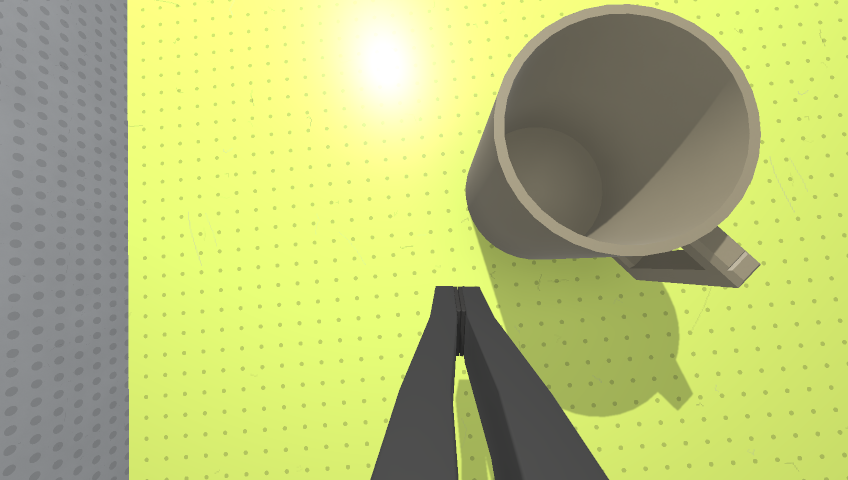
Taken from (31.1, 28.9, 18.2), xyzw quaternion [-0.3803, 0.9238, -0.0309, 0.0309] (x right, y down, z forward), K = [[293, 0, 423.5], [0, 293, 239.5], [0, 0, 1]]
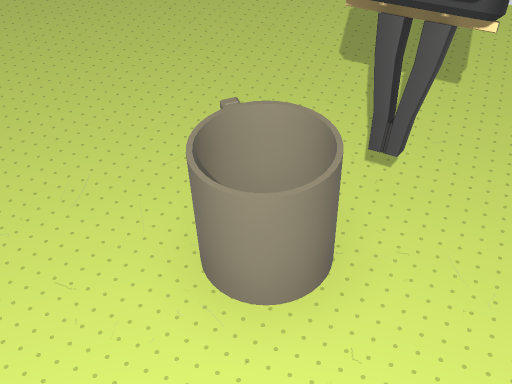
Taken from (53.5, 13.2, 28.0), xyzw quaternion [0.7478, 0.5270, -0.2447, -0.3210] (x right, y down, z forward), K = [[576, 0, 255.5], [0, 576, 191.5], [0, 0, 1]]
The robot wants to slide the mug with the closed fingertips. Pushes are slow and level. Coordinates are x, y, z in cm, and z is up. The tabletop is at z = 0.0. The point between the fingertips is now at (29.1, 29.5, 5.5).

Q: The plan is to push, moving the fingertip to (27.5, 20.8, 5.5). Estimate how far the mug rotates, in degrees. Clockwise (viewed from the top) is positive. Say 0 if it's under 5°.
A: -33

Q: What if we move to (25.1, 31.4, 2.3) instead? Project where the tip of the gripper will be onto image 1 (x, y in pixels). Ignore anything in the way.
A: (481, 377)

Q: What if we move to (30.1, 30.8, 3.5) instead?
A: (420, 305)

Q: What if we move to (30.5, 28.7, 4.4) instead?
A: (446, 270)
